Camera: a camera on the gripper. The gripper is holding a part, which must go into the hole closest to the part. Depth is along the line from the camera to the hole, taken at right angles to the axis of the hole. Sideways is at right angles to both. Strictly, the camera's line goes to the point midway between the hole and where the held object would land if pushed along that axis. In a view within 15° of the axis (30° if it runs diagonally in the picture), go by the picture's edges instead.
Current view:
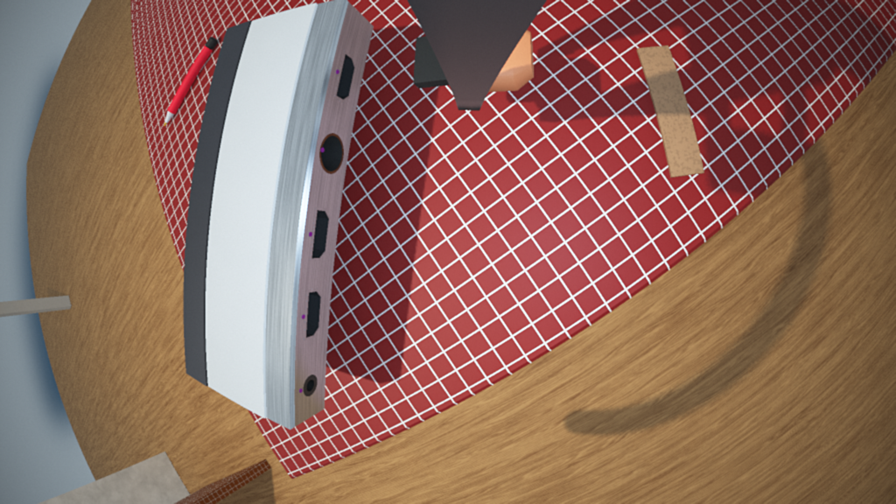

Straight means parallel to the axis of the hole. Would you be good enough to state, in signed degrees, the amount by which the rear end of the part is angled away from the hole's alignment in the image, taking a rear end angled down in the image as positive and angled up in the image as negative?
-6°
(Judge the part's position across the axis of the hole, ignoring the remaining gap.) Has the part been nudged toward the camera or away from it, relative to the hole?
Toward it
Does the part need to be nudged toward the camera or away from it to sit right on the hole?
Away from it
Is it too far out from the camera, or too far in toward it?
Too far in toward the camera, 7 mm.
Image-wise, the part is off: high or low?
High
